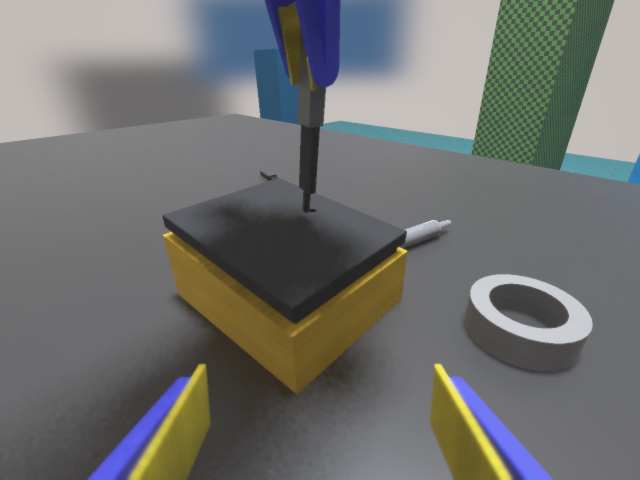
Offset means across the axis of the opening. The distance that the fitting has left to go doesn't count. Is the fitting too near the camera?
Yes
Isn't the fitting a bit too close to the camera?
Yes
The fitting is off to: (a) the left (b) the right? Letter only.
a
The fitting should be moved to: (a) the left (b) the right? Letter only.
b
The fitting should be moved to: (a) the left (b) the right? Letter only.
b
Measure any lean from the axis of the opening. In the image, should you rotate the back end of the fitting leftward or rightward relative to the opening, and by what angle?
Leftward, 2°
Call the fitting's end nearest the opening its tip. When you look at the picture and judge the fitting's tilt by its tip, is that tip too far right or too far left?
The tip is too far left.
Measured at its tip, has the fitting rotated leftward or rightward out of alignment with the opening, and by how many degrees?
Leftward, 2°
